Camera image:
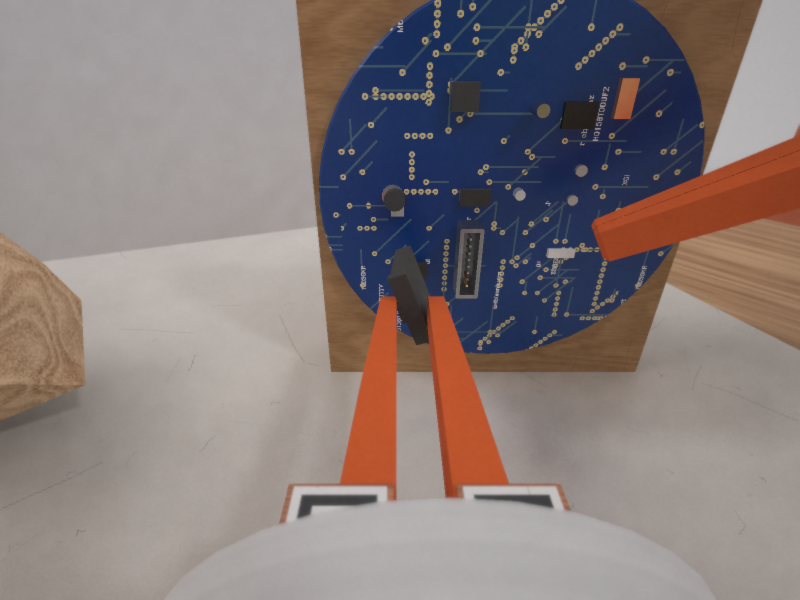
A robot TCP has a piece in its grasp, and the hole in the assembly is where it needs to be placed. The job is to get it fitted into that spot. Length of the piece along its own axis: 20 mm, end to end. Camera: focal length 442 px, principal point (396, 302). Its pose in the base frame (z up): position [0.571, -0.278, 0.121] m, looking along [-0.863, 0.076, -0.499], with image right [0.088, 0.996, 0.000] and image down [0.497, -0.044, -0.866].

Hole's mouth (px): (469, 265)
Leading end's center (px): (415, 277)
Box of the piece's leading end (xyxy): [395, 245, 433, 307]
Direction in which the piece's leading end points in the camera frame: [0.09, -0.55, 0.83]
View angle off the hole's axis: 27°
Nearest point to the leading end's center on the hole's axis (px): (472, 274)
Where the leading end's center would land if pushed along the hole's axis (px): (414, 268)
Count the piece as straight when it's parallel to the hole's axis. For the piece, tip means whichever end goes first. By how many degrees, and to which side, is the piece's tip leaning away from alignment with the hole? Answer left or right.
6 degrees, right
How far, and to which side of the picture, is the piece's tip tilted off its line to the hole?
6° to the right
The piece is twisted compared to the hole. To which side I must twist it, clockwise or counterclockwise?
Clockwise
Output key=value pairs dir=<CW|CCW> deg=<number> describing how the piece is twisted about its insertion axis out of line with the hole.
dir=CCW deg=20
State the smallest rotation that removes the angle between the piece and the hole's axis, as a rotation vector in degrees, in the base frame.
[0, -3, 5]
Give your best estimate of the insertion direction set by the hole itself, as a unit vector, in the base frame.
[-1.00, 0.09, 0.00]
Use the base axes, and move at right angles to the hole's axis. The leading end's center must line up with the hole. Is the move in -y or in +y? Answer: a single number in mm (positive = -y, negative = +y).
-19
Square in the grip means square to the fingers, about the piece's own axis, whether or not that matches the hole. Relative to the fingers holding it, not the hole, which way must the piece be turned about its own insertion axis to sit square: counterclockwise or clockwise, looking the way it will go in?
Clockwise
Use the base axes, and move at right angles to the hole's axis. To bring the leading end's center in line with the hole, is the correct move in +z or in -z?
+z
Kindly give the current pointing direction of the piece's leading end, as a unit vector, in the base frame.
[-0.98, 0.18, 0.06]
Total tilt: 6°
